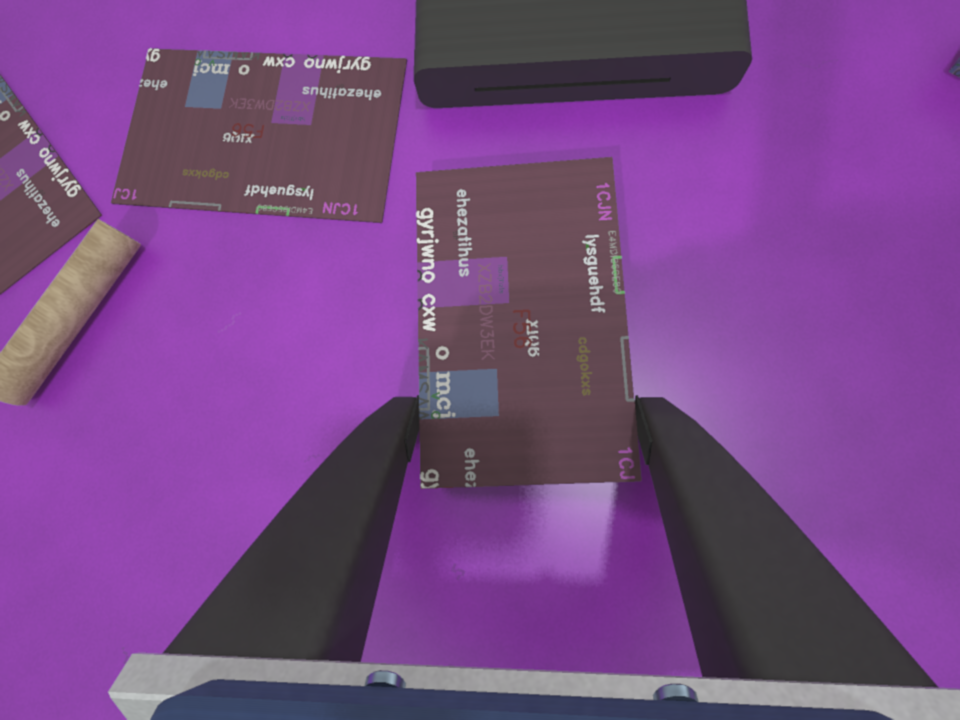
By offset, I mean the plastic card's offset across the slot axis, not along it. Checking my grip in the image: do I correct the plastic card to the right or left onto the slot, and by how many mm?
Right, 17 mm
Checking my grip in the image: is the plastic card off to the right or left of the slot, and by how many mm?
Left, 17 mm
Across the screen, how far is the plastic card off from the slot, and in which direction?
17 mm to the left
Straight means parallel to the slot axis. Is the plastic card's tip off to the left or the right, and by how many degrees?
The left, 2°
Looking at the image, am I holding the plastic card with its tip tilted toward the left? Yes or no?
Yes
